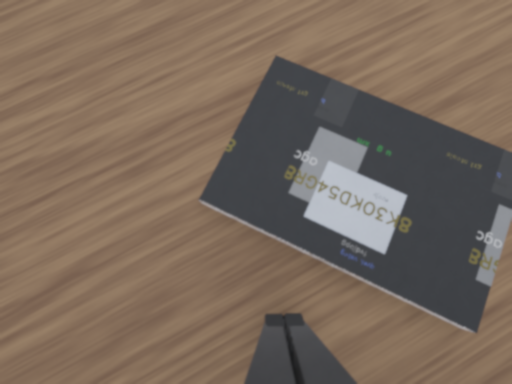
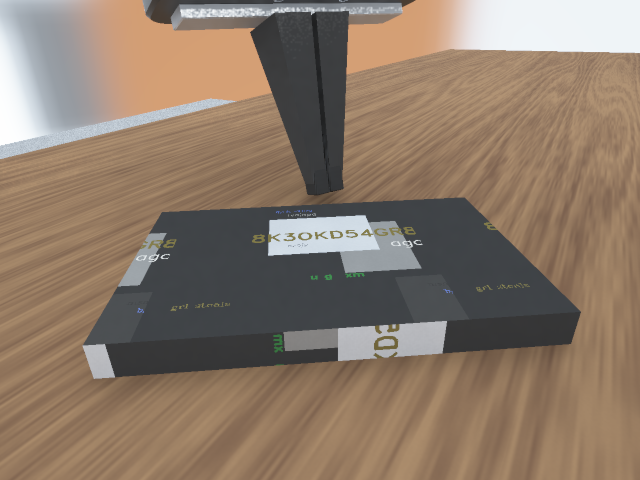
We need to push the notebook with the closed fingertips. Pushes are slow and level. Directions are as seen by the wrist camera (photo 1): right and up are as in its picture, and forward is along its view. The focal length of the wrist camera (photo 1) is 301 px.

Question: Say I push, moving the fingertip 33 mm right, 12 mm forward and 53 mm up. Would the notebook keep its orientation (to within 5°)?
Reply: Yes.

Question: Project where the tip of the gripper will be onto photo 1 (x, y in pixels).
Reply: (346, 207)

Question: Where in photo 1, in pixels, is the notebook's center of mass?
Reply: (361, 182)
